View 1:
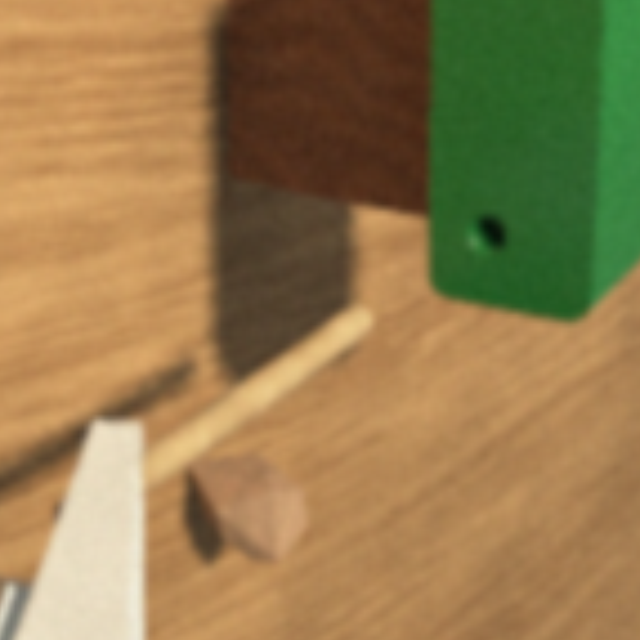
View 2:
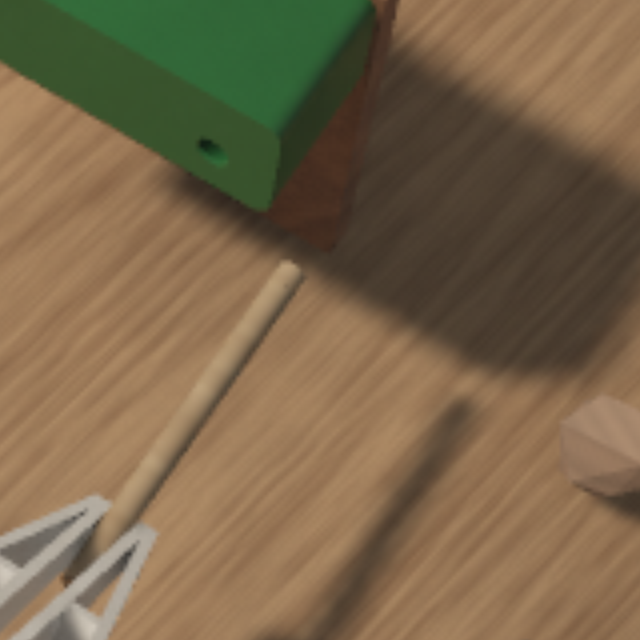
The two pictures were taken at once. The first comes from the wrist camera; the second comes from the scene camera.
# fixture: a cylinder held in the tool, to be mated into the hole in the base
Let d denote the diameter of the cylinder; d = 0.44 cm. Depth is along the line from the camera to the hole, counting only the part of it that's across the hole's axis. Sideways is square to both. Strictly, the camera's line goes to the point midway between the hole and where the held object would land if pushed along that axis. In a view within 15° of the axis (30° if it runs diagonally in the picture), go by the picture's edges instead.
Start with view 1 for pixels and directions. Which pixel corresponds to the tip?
(359, 319)

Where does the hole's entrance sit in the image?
(487, 234)

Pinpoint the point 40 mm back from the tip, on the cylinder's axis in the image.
(185, 442)

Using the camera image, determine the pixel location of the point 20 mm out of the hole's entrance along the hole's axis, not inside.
(411, 290)

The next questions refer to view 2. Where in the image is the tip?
(293, 271)

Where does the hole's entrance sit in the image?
(212, 152)

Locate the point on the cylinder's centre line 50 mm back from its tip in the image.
(114, 527)

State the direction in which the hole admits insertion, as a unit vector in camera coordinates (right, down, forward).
[0.55, -0.63, 0.54]

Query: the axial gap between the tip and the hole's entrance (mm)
0.2 mm

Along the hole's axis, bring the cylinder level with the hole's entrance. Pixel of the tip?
(293, 270)

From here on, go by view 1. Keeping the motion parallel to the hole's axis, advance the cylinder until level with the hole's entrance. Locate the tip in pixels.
(359, 318)

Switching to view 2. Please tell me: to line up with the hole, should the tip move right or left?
left

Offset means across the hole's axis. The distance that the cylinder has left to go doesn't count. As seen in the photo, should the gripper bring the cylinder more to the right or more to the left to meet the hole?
It should bring it more to the left.

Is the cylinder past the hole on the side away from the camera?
Yes

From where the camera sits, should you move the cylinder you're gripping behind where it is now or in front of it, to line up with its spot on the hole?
In front
